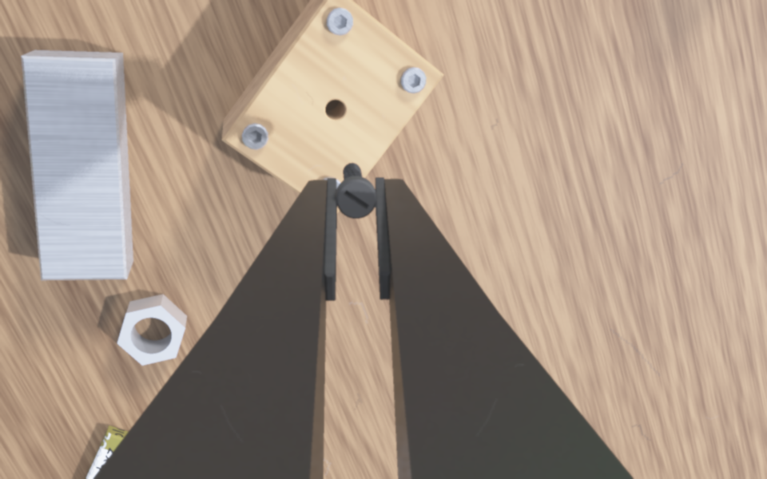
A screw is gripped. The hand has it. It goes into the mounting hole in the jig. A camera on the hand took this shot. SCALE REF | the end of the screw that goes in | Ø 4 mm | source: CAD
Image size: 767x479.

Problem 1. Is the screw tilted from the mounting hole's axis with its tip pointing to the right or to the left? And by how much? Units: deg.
Right, 5°
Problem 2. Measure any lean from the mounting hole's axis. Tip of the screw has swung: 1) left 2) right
2
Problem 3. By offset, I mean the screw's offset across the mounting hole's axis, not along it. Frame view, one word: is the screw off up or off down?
down
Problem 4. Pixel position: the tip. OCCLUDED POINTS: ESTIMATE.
(351, 171)
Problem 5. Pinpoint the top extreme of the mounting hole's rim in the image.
(335, 99)
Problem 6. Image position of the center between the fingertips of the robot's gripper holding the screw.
(356, 189)
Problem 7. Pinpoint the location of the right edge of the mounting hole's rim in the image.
(345, 109)
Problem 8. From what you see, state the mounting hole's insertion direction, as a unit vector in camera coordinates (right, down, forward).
[-0.17, -0.32, 0.93]
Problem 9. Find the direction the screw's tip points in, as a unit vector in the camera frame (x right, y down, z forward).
[-0.07, -0.30, 0.95]
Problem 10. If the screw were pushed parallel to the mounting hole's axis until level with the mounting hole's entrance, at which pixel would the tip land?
(339, 148)
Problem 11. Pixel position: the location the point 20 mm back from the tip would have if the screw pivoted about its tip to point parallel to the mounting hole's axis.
(365, 196)
